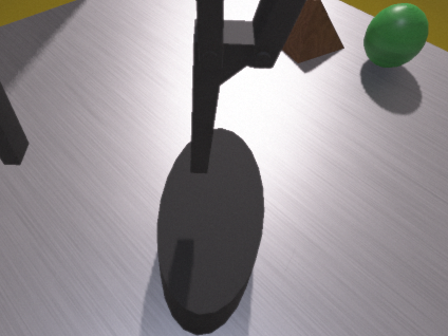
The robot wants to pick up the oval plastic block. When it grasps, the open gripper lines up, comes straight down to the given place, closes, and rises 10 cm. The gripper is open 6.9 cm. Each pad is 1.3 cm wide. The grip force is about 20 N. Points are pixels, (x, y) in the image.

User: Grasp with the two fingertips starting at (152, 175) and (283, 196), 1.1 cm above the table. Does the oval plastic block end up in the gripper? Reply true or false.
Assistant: true
